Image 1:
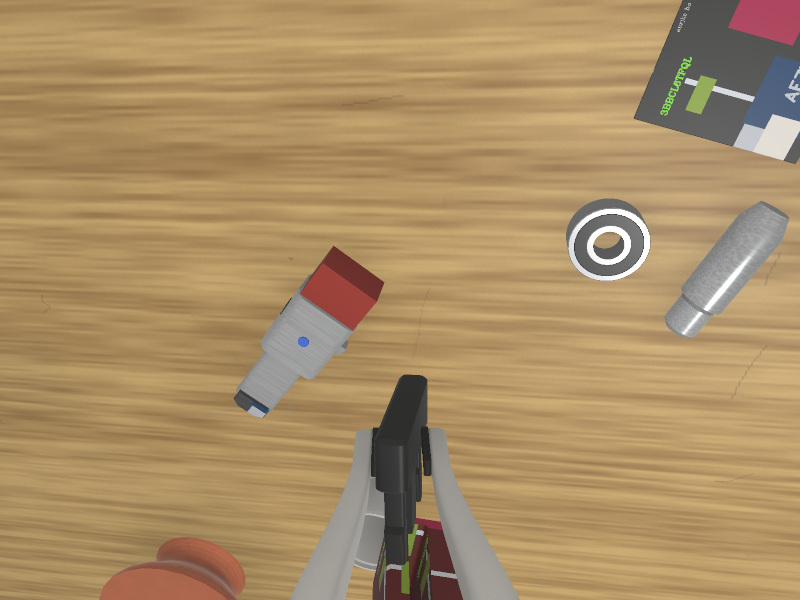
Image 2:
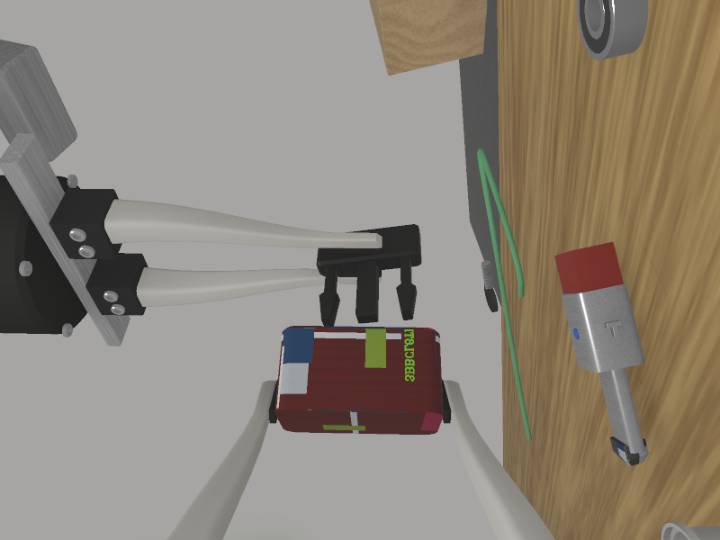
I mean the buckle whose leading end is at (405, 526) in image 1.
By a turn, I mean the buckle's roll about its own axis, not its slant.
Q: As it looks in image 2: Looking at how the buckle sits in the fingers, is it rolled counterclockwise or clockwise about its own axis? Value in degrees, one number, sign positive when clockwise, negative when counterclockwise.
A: -11
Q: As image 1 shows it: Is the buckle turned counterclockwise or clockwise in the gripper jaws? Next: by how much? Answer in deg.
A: 11° clockwise
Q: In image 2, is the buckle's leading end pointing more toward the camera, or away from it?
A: Toward
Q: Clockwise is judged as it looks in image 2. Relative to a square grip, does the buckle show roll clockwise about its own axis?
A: No
